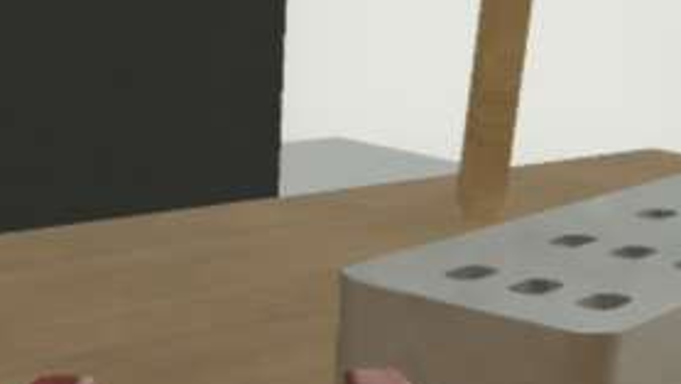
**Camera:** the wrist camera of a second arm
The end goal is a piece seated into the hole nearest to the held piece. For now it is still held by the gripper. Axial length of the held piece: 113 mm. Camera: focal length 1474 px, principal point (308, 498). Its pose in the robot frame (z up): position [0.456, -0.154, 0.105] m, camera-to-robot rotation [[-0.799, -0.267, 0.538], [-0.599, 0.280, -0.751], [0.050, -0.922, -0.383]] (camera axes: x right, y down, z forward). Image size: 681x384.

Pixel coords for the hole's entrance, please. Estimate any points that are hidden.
(471, 272)

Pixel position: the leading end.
(477, 220)

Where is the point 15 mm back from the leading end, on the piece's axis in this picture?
(490, 123)

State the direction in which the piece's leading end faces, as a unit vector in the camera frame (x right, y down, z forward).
[-0.09, 0.92, 0.38]

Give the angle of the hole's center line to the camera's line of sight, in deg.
77

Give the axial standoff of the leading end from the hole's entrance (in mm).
9.4

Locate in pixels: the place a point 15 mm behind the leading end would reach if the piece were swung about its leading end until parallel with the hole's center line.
(487, 123)

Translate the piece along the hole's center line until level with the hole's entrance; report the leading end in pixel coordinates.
(472, 278)

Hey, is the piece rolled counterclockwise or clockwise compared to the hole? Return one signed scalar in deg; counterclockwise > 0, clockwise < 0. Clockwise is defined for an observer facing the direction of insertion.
-11

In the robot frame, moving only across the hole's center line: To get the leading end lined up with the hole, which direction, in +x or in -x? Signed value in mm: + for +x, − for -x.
2.3

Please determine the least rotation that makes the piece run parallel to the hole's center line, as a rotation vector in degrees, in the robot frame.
[-2, 2, 0]

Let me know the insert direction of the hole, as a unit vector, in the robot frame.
[0.00, 0.00, -1.00]

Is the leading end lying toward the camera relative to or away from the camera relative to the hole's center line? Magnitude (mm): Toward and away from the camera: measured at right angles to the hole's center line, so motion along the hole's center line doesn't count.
4.0 mm toward

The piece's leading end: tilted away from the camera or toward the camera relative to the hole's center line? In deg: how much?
1° toward
